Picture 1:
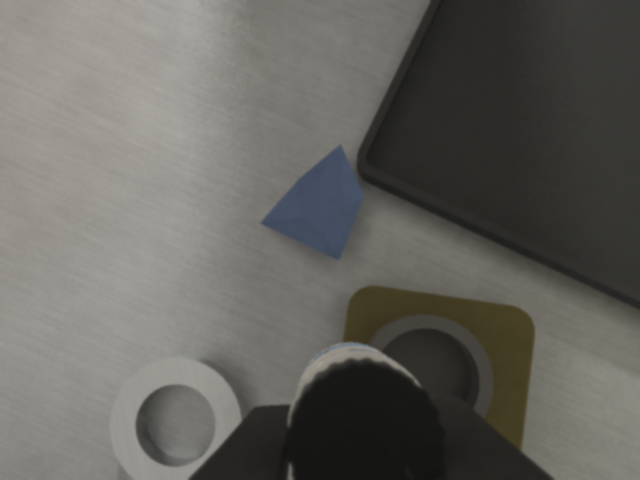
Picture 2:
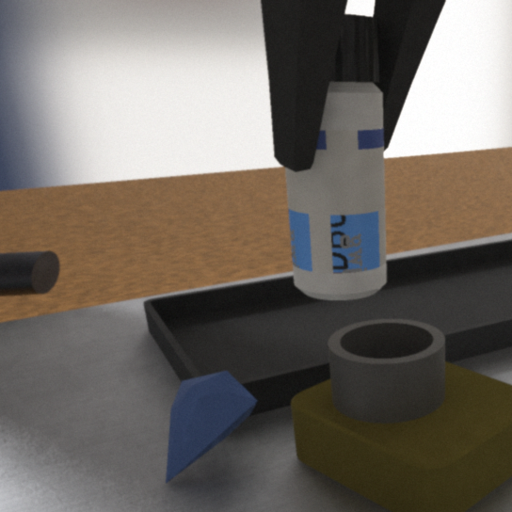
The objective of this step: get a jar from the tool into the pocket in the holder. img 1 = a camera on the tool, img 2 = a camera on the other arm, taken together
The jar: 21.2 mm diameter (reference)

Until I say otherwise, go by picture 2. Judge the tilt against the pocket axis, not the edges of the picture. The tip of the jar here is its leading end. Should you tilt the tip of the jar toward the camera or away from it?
away
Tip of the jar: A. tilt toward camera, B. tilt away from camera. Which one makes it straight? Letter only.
B
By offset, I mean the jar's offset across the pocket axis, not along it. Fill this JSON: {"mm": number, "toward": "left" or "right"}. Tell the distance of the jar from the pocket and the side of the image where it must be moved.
{"mm": 10.6, "toward": "right"}
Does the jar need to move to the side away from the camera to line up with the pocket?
Yes
